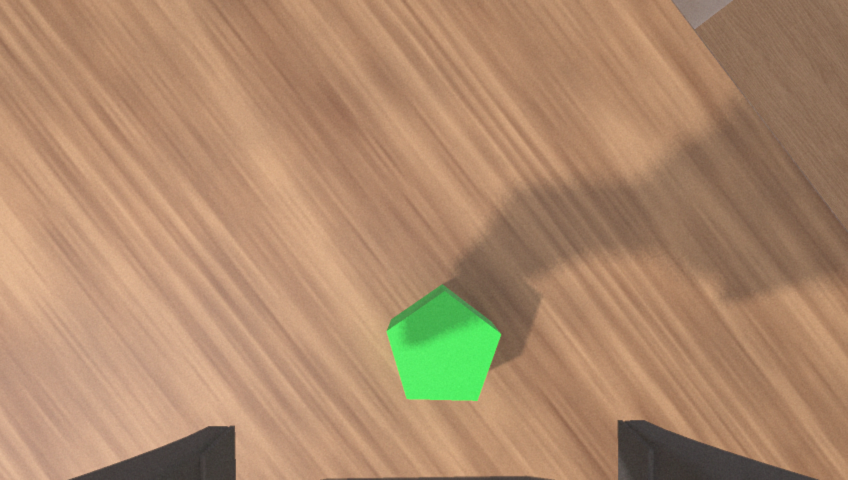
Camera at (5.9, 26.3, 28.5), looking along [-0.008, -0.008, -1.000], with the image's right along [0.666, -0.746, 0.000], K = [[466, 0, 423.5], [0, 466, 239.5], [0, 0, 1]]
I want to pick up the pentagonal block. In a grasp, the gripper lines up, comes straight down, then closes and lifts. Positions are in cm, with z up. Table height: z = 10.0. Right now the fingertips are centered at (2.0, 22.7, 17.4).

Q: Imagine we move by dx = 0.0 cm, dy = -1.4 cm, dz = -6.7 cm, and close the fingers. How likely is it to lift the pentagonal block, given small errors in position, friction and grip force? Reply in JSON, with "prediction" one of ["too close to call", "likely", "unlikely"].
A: {"prediction": "too close to call"}

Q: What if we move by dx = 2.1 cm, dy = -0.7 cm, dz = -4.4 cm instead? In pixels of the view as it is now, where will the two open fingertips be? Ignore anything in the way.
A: (346, 360) and (619, 356)

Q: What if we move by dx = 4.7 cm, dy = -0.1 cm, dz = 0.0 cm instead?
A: (369, 316) and (752, 311)

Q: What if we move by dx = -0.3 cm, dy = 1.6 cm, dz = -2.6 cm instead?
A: (225, 387) and (534, 383)

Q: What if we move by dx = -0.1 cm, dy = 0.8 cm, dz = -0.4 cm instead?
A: (216, 431) and (583, 426)
